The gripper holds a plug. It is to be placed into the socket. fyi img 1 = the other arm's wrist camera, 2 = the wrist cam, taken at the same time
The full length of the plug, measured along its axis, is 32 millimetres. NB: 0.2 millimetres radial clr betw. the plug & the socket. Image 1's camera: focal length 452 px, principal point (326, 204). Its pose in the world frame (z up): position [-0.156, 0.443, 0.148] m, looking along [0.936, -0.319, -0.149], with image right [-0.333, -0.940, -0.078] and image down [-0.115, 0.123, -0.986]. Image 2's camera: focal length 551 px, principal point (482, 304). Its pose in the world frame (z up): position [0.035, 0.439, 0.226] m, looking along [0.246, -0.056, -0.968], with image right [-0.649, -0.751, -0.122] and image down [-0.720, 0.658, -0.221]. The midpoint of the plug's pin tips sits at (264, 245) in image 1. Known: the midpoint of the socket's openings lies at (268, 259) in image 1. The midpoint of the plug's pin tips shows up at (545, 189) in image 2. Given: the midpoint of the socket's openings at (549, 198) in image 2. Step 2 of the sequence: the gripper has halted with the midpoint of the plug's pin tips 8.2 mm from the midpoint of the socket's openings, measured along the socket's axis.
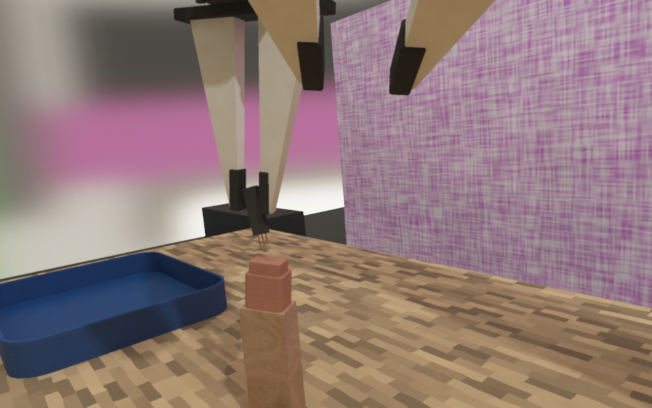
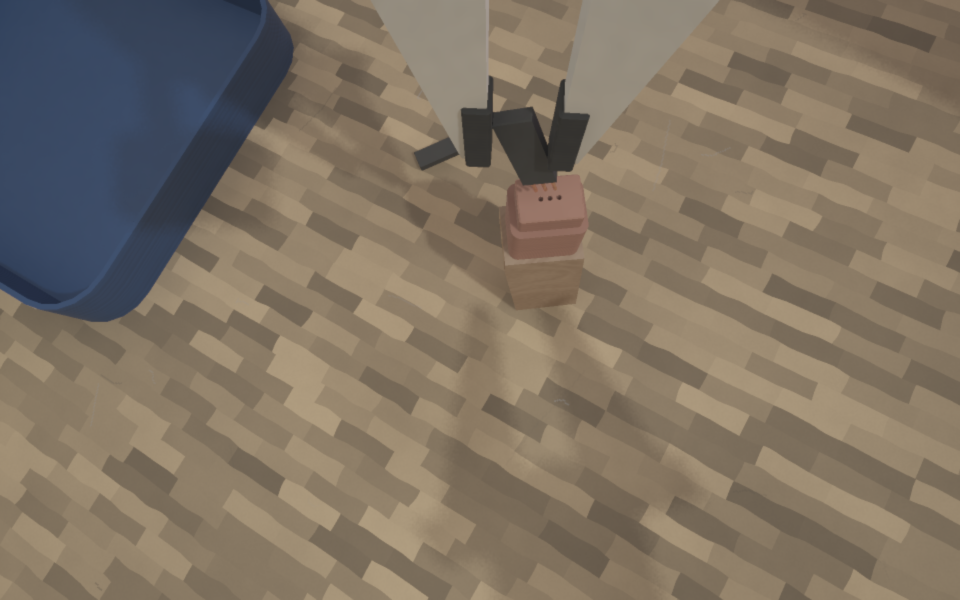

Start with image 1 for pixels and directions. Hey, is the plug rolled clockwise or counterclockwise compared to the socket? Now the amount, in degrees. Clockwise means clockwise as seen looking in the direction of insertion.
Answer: clockwise, 8°
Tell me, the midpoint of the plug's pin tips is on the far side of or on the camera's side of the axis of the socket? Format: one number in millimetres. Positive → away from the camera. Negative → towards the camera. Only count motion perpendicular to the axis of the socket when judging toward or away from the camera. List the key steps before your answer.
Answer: Image 1: tip at (264, 245), socket at (268, 259)
Image 2: tip at (545, 189), socket at (549, 198)
Let g be the gap along the axis, d the offset away from image 1's camera, and s the offset to the right in image 1
s ≈ -2.5 mm
In image 1 it looks 7.8 mm out along the axis: 0.95 g + 0.3 d = 7.8
In image 2 it looks -1.6 mm across the axis (right is positive): -0.69 d + 0.73 s = -1.6
Solving: g = 8.3 mm, d = -0.3 mm
=> -0.3
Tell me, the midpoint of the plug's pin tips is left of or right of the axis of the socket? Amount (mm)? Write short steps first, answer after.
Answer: Tip at (264, 245), socket at (268, 259)
Gap along the axis ≈ 8.2 mm
Pushed straight in, it lands at (264, 259)
Its miss has a component of 4.6 px left
Scale that way ≈ 1.85 px/mm
Offset = 4.6 / 1.85 = 2.5 mm
=> left, 2.5 mm
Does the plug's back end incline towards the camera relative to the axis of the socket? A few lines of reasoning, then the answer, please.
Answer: If it were straight, the plug would be seen about 74° from end-on
It's seen about 87° from end-on
Its back end leans 87 - 74 = 13° away from the camera, so its tip points towards the camera
=> no
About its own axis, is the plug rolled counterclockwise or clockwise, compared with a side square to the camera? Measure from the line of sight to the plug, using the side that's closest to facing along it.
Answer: clockwise
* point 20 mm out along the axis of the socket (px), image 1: (268, 223)
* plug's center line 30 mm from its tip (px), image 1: (251, 191)
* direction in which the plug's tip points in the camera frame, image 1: [0.24, 0.97, 0.00]
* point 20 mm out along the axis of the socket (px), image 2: (558, 162)
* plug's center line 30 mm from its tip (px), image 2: (514, 122)
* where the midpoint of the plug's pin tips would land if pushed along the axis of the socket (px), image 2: (542, 202)
